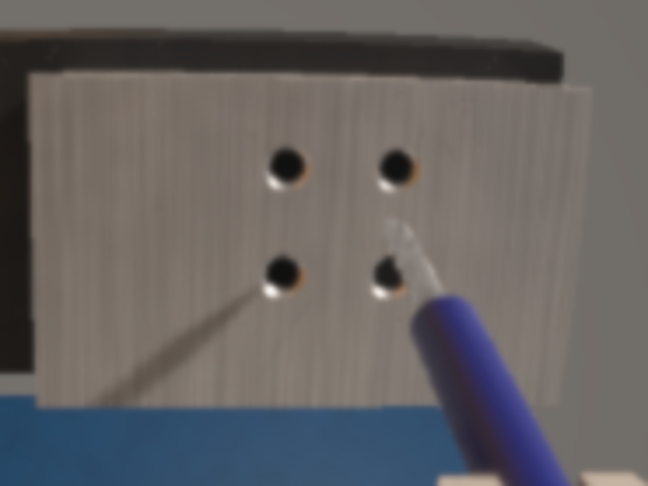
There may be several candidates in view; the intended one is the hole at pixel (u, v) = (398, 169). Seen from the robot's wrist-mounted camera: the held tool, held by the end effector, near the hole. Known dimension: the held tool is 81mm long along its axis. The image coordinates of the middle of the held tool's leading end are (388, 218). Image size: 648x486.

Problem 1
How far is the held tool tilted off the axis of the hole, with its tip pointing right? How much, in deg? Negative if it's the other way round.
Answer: 0
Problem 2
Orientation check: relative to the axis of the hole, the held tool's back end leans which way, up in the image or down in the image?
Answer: down
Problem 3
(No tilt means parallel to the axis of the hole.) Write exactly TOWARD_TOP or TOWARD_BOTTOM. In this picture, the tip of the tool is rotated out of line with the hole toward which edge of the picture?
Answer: TOWARD_TOP
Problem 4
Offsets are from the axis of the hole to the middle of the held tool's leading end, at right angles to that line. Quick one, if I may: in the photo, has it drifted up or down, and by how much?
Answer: Down, 5 mm
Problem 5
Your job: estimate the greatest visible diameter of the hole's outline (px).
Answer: 37 px
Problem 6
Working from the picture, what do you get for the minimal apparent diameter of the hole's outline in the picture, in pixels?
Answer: 36 px
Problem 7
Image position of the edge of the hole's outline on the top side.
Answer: (399, 151)
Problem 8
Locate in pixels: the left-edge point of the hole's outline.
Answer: (379, 169)
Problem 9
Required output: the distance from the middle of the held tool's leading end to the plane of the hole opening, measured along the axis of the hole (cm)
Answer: 0.8 cm
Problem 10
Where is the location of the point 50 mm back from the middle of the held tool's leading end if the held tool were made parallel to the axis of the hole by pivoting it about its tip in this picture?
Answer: (504, 355)
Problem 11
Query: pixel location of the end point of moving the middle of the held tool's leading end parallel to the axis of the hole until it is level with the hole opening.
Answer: (376, 203)
